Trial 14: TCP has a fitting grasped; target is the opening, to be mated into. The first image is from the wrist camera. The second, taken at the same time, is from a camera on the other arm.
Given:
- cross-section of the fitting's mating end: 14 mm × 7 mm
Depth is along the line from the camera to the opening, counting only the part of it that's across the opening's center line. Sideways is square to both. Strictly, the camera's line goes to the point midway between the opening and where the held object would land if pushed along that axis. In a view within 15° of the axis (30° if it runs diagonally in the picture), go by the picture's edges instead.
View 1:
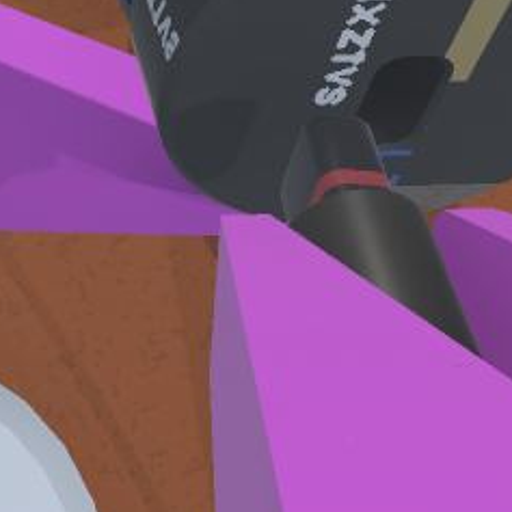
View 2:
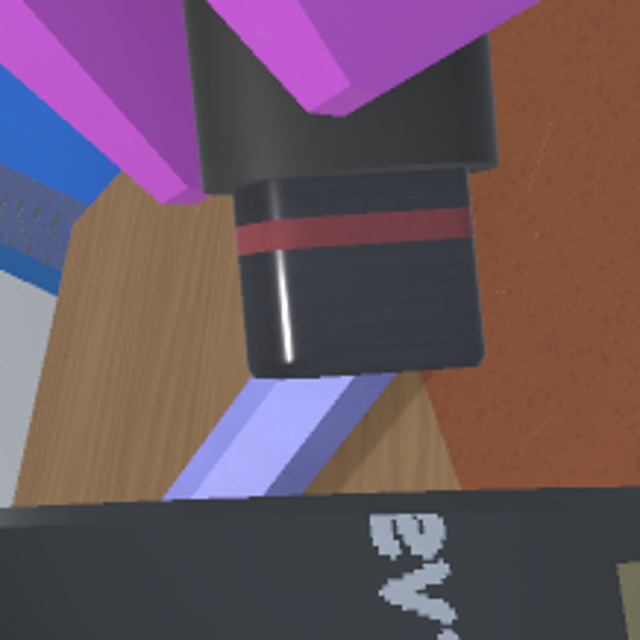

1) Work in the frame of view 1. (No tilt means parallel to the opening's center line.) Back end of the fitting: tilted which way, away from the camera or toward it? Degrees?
Toward the camera, 7°
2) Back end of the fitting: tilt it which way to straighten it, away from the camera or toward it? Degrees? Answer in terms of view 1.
Away from the camera, 7°
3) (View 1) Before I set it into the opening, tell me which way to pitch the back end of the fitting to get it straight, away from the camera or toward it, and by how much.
Away from the camera by 7°
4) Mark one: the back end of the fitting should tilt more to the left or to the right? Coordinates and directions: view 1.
right
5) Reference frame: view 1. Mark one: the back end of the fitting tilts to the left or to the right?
left
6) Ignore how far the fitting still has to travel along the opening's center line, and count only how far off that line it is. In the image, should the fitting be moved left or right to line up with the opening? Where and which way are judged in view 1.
Right
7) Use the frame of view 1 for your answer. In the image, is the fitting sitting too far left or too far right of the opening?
Left
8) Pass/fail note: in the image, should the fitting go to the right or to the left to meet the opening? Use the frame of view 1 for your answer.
To the right
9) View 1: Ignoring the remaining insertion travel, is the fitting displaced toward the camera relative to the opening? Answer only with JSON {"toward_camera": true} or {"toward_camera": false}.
{"toward_camera": true}
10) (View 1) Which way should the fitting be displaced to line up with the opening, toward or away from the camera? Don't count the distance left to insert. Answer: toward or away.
away
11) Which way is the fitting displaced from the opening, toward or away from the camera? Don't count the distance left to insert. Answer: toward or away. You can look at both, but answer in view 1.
toward
